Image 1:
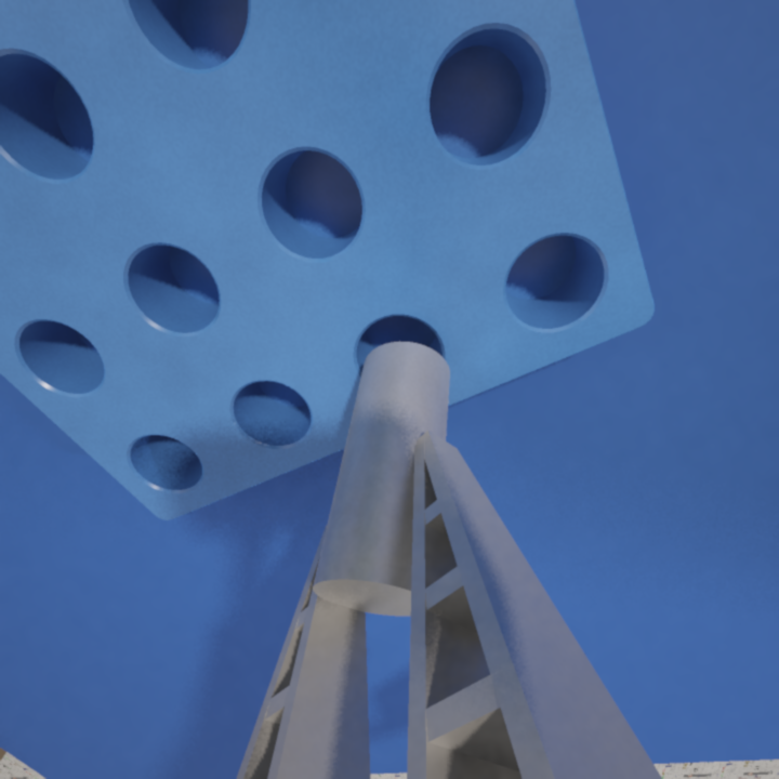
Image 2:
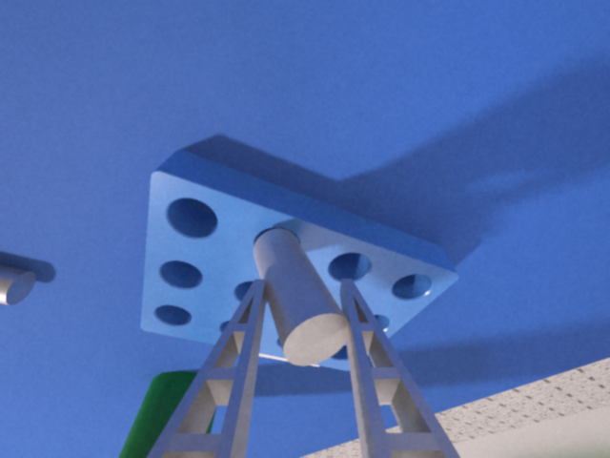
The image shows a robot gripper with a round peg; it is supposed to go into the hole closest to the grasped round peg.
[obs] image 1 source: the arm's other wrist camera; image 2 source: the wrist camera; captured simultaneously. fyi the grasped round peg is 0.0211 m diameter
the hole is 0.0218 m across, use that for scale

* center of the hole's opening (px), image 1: (399, 357)
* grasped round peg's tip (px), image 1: (406, 372)
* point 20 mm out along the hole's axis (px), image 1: (396, 399)
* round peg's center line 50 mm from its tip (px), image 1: (375, 586)
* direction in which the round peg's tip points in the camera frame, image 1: [0.13, -0.77, 0.62]
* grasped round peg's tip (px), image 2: (276, 248)
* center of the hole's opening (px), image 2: (277, 246)
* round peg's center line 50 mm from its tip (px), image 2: (315, 335)
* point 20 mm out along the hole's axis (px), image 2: (273, 277)
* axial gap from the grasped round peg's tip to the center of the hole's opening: 4.8 mm
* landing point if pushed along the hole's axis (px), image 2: (277, 242)
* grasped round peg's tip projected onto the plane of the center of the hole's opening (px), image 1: (406, 363)
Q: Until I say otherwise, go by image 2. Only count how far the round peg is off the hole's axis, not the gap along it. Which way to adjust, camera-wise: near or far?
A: Far.
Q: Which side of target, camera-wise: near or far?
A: Near.
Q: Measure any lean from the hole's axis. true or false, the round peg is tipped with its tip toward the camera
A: false
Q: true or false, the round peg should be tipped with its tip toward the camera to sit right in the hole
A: true
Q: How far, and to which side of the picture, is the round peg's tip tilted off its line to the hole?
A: 17° to the left
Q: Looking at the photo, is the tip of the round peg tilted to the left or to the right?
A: To the left.
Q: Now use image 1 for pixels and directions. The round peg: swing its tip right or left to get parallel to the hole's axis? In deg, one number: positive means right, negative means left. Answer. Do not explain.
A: -4
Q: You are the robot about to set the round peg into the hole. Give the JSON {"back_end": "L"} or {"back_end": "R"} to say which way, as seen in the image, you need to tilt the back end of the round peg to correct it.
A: {"back_end": "R"}
